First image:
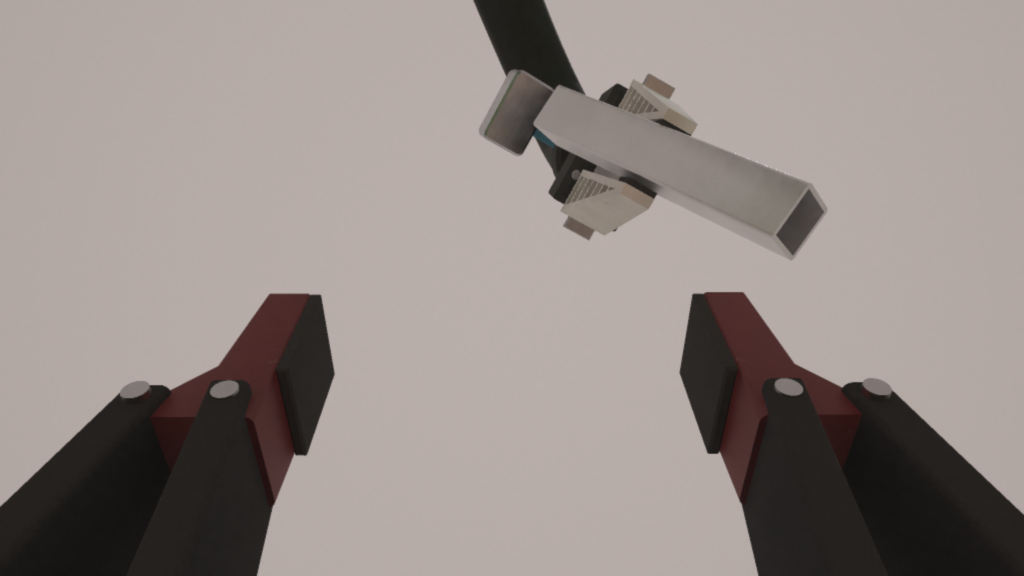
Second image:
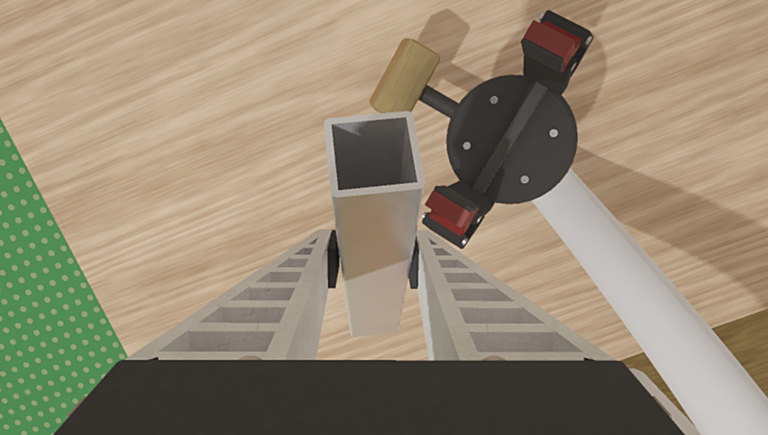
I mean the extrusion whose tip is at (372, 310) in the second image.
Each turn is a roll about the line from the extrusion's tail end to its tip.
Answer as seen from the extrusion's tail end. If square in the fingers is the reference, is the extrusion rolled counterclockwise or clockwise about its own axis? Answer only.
counterclockwise

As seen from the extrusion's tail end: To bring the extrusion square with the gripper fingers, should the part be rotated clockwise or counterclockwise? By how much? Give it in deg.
clockwise, 7°
